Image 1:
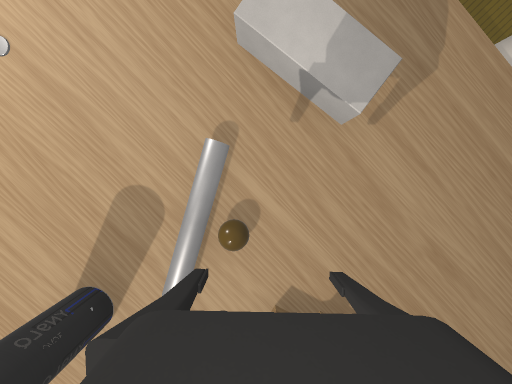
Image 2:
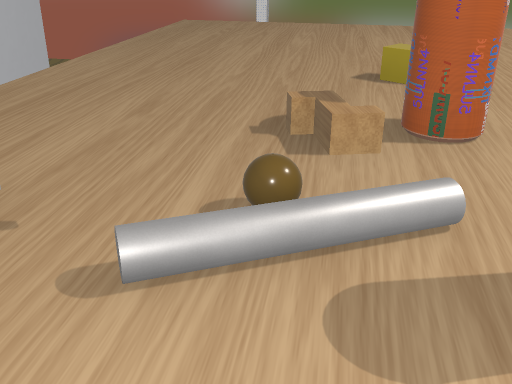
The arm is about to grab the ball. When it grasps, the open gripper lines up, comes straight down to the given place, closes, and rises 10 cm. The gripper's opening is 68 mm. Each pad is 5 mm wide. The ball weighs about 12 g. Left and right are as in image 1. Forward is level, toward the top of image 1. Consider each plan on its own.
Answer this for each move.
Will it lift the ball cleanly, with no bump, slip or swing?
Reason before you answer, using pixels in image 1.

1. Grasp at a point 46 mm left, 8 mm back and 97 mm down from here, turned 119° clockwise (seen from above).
Open fingertips: (202, 262) and (234, 208)
Their height above the table: 21 mm
Way in: clear.
The fingers overlap it by 8 mm from their tips.
They only catch its edge, so the first finger pushes it aside.
Answer: No

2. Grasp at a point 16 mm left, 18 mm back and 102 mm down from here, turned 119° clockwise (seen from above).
Open fingertips: (231, 269) and (263, 216)
Their height above the table: 16 mm
Way in: clear.
The fingers overlap it by 9 mm from their tips.
They only catch its edge, so the first finger pushes it aside.
Answer: No
